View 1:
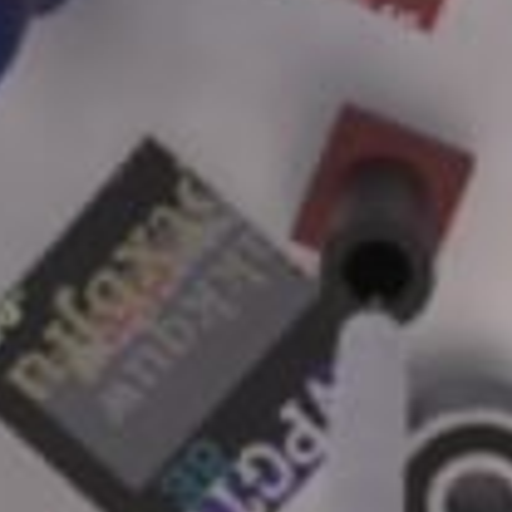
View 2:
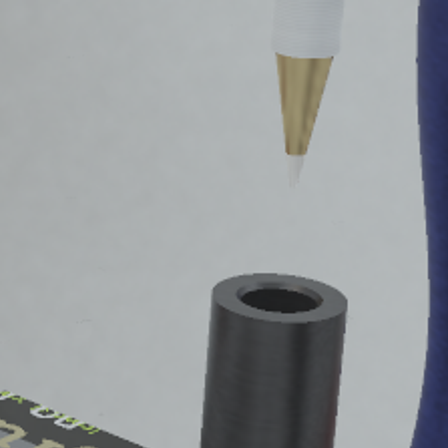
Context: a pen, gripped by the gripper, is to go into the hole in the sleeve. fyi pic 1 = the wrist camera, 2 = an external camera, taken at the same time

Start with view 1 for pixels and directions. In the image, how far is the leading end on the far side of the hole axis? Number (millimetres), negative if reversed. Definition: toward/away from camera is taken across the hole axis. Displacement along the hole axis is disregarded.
-1
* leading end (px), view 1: (374, 301)
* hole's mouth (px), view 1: (376, 274)
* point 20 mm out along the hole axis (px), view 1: (374, 312)
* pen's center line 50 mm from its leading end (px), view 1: (366, 424)
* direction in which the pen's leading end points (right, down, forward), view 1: [0.12, -0.06, 0.99]
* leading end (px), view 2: (293, 186)
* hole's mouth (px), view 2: (279, 297)
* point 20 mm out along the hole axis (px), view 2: (290, 163)
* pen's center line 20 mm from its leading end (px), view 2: (305, 47)
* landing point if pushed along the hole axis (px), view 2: (283, 297)
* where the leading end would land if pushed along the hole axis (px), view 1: (376, 271)
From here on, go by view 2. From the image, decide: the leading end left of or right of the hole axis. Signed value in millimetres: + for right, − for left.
1
